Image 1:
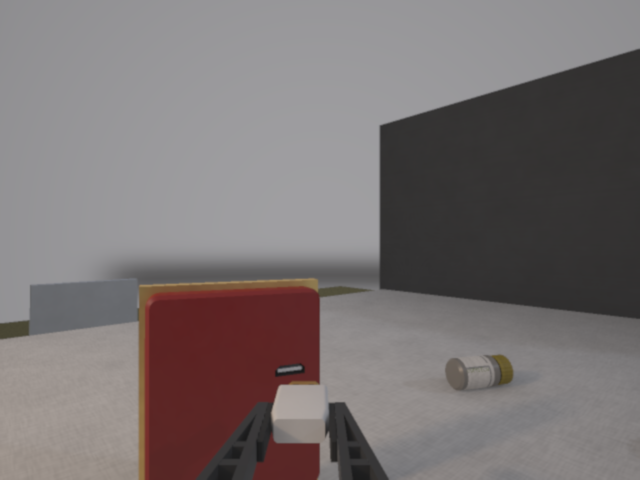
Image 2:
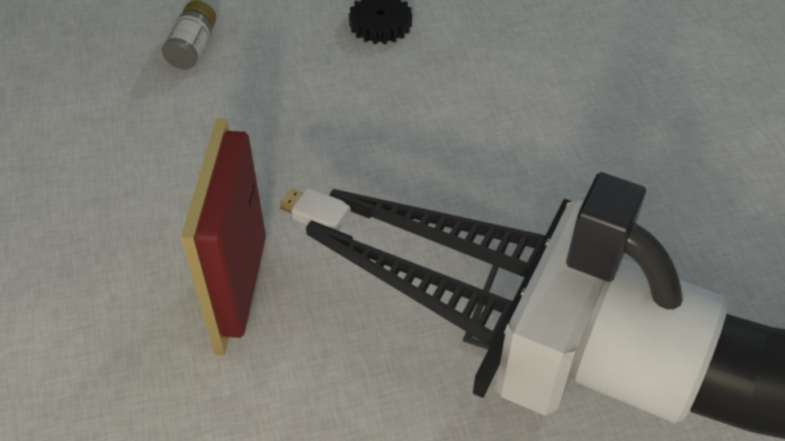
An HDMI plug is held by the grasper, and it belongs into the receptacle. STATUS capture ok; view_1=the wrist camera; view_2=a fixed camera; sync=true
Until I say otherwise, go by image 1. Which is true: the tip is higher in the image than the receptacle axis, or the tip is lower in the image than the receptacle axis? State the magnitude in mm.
1.0 mm lower

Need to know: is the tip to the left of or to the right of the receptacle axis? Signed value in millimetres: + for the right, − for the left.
0.0

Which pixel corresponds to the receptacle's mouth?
(290, 369)

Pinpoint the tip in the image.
(304, 386)

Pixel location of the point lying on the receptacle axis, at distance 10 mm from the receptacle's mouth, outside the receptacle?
(297, 376)

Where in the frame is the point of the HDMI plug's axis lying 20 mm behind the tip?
(301, 408)

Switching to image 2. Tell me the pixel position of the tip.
(286, 197)

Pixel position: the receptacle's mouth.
(251, 194)

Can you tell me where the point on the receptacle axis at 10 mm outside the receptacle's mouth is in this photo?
(269, 195)

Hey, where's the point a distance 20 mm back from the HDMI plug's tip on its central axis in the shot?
(317, 210)

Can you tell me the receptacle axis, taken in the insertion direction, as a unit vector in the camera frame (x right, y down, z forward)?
[-1.00, -0.06, 0.06]

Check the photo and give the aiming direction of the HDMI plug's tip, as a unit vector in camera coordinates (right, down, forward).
[-0.90, -0.35, 0.28]

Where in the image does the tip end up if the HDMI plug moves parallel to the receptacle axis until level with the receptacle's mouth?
(251, 195)

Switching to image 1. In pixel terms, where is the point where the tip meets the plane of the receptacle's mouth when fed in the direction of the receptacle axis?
(290, 372)

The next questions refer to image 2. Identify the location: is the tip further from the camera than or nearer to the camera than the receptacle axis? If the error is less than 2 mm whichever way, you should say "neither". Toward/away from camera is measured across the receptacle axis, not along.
neither
